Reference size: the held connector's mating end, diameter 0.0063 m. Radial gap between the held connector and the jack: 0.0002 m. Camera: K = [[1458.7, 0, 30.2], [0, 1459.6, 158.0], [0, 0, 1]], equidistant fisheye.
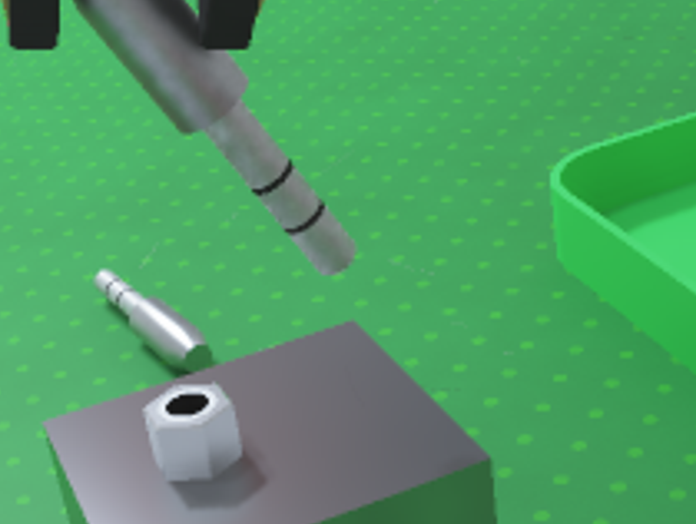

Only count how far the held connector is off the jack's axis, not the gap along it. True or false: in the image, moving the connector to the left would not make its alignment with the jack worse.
True
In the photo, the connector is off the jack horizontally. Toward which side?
The right side
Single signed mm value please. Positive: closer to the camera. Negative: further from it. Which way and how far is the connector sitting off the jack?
10.3
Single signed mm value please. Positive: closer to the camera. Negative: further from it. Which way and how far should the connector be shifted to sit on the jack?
-10.3
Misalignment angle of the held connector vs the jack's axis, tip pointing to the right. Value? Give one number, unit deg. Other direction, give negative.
26
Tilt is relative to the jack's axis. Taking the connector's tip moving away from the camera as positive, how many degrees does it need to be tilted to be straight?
-5°
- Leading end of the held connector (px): (341, 262)
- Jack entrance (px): (187, 404)
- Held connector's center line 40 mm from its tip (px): (165, 45)
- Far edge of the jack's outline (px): (186, 393)
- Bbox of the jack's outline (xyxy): [165, 392, 209, 417]
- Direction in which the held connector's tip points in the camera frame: [0.63, 0.70, 0.32]
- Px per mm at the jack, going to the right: 6.7
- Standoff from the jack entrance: 23.5 mm
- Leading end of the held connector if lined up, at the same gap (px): (156, 266)
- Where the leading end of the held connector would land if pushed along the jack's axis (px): (363, 408)
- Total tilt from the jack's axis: 26 degrees
